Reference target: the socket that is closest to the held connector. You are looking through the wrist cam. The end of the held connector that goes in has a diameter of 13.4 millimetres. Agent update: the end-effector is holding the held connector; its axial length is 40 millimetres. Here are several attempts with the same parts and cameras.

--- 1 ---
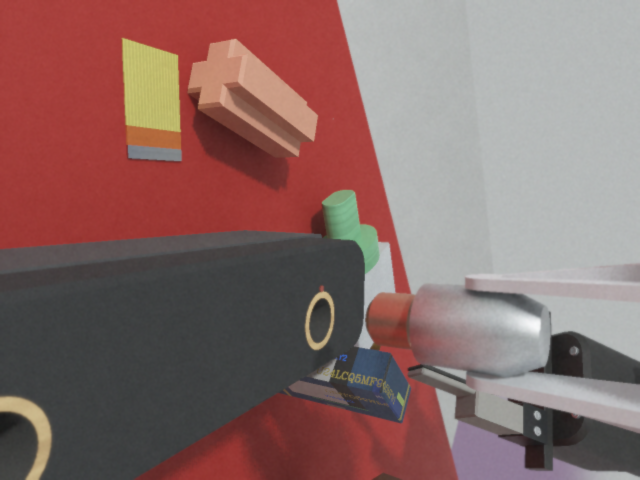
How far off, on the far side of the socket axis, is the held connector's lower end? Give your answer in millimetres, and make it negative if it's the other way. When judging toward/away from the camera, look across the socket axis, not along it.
-14.3
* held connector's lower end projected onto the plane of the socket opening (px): [297, 307]
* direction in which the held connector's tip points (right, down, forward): [-0.82, 0.00, 0.57]
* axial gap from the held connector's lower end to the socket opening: 23.0 mm

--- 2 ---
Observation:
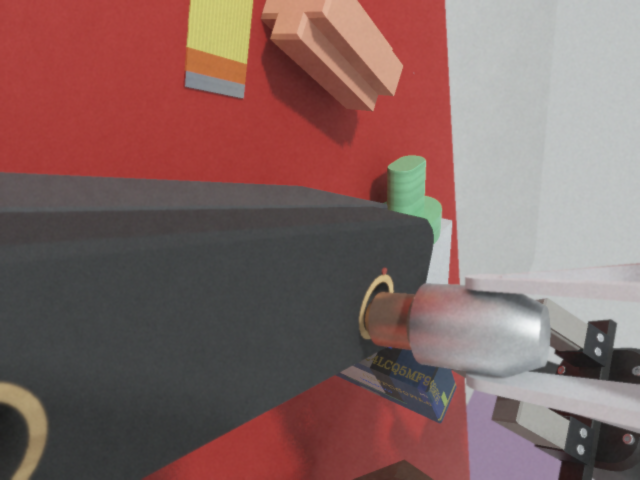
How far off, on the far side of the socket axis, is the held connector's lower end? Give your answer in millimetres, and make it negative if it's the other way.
-2.5
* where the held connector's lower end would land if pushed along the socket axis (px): [369, 316]
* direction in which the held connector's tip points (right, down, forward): [-0.82, 0.00, 0.57]
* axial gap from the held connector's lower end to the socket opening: 1.4 mm

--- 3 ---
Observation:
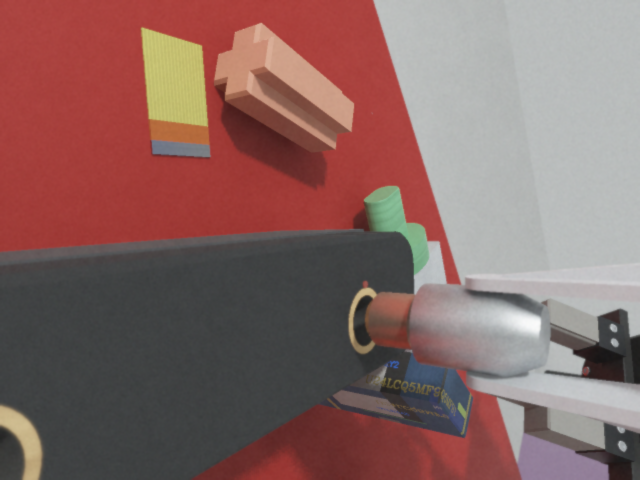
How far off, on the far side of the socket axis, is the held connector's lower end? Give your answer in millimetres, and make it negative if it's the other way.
-4.9
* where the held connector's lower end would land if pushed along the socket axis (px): [357, 316]
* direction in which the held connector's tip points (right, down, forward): [-0.82, 0.00, 0.57]
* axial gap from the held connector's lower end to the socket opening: 5.1 mm

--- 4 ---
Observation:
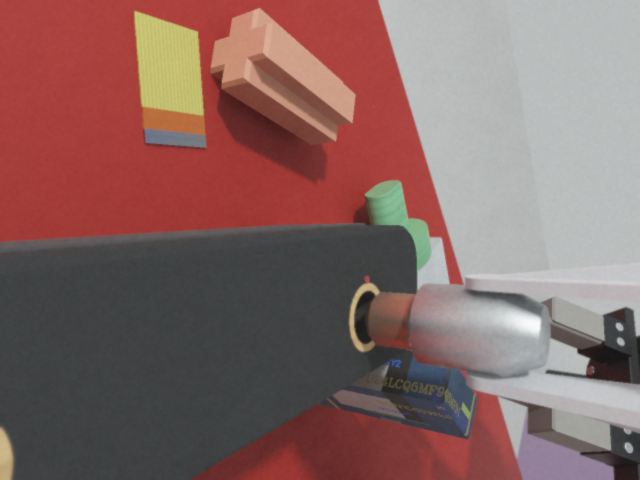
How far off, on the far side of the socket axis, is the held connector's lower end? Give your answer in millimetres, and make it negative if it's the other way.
0.0
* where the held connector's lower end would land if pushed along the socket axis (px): [367, 317]
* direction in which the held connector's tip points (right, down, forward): [-0.82, 0.00, 0.57]
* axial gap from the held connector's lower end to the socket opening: 2.0 mm

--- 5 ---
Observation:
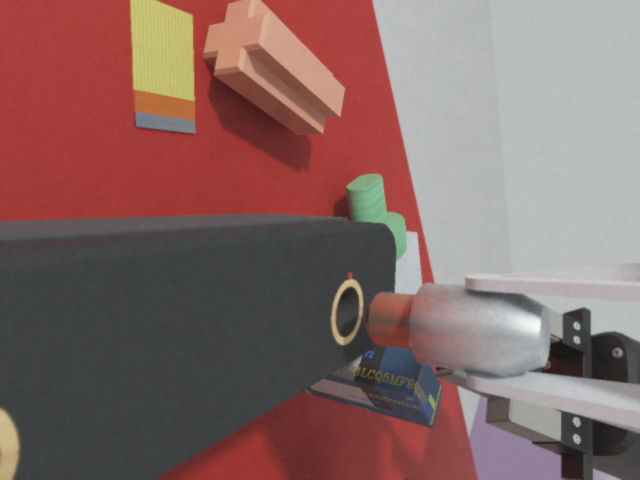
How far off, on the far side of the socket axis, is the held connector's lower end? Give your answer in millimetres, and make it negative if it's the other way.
-1.7
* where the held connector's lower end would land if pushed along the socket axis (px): [344, 312]
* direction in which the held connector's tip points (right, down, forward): [-0.82, 0.00, 0.57]
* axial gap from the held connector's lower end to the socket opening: 8.5 mm

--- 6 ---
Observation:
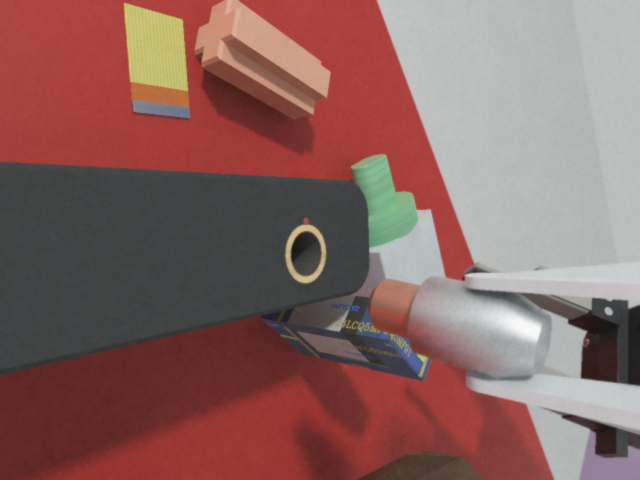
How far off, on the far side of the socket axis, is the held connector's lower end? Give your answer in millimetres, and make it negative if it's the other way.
-2.0
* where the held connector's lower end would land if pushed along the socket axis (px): [298, 294]
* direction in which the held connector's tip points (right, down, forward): [-0.78, -0.14, 0.61]
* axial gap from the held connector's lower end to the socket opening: 28.2 mm
